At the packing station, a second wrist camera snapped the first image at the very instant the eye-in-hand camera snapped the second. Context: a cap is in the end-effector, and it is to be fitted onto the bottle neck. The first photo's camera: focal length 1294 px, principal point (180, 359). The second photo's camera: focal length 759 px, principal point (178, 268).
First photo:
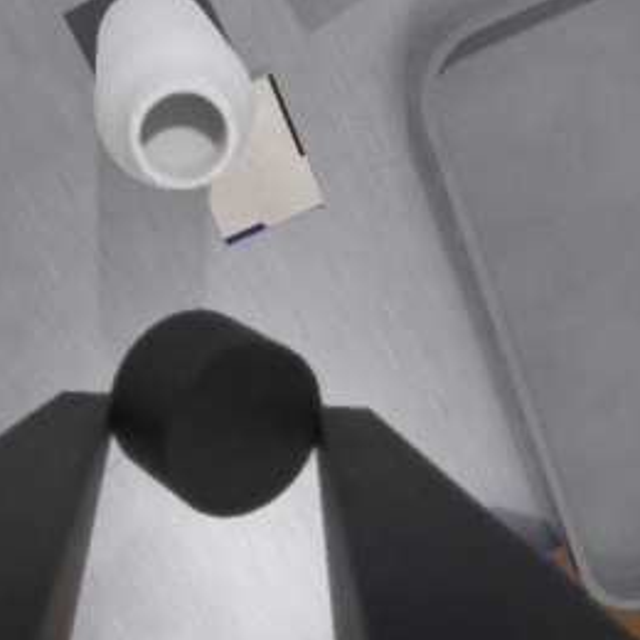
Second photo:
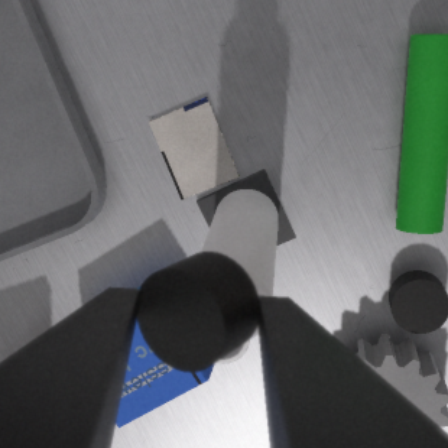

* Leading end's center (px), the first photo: (185, 392)
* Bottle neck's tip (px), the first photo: (183, 136)
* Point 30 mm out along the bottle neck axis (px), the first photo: (199, 186)
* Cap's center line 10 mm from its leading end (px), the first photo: (231, 422)
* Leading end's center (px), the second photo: (216, 300)
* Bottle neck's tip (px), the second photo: (220, 338)
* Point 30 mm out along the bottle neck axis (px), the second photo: (207, 398)
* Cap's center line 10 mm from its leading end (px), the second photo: (187, 316)
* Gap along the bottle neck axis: 32.6 mm
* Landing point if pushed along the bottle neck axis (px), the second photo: (229, 248)
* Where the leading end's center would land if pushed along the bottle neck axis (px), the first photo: (171, 306)
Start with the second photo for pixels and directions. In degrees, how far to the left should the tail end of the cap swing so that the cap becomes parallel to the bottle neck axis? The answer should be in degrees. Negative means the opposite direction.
-27.1
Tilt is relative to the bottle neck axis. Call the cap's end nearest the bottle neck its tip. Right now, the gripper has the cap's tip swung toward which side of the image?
Right
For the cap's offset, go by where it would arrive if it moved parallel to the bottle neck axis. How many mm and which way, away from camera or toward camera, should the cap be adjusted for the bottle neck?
23.9 mm away from the camera.
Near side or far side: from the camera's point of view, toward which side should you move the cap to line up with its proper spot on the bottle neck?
Far side
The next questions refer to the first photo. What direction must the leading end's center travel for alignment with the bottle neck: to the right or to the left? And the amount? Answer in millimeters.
1.7 mm right
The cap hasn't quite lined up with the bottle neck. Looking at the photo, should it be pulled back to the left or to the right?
It should be pulled back to the right.
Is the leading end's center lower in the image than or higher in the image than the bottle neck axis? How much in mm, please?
24.0 mm lower
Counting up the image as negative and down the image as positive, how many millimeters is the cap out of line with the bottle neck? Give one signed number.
+24.0 mm
